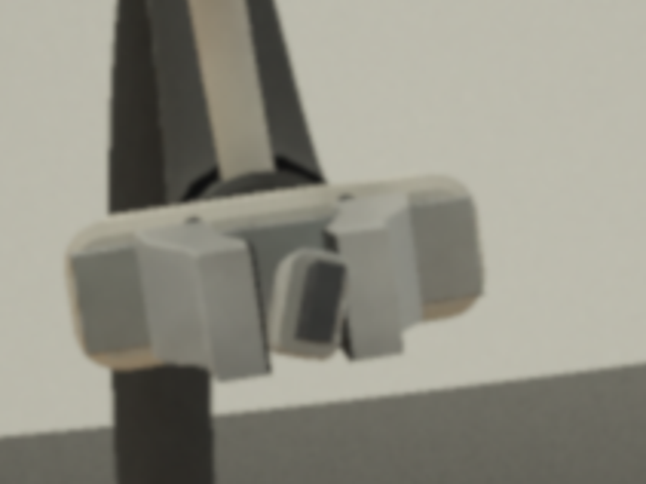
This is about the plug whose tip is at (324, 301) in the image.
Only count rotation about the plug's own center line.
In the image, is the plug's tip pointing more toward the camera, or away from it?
Toward

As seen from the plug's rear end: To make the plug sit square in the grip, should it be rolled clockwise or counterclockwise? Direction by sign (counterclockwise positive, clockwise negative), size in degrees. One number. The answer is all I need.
-19.3

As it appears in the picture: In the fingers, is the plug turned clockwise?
Yes

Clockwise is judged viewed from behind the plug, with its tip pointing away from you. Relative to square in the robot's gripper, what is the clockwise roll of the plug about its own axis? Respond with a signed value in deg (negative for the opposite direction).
-19.3
